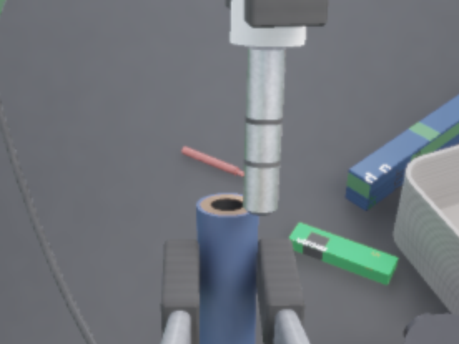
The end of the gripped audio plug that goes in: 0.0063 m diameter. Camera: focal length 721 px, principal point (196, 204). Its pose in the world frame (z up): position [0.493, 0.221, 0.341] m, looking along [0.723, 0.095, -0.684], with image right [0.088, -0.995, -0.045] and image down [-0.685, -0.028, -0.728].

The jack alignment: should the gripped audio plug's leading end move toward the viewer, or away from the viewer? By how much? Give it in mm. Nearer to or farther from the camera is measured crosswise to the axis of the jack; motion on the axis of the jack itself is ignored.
9.4 mm away
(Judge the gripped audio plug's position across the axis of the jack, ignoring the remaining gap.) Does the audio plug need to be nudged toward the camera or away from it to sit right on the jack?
Away from it
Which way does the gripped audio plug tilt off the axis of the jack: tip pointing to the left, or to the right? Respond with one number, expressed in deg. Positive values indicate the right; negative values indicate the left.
-1
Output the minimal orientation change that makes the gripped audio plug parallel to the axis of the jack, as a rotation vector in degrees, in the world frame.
[-1, -4, 0]
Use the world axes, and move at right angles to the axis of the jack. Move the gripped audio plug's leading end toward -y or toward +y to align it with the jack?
+y
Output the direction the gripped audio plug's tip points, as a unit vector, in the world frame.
[-0.42, 0.02, -0.91]
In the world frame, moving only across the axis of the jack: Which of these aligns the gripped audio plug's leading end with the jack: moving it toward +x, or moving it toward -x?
+x
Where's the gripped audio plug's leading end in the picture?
(259, 211)
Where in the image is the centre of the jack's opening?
(227, 204)
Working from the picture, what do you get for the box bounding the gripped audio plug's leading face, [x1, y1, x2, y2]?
[247, 207, 272, 215]
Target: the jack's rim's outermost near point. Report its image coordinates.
(227, 211)
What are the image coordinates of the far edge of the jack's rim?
(227, 198)
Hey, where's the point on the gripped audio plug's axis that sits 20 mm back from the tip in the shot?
(264, 101)
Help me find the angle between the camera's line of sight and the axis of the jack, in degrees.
67
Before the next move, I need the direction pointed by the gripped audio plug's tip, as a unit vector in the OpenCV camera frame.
[-0.01, 0.95, 0.31]
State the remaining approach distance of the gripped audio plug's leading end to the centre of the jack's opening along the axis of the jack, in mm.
2.6 mm
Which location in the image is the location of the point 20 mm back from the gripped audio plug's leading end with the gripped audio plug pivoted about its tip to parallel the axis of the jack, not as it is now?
(262, 103)
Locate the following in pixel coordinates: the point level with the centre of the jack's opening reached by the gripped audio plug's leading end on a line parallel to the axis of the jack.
(259, 225)
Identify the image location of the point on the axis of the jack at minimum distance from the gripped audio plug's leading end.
(227, 192)
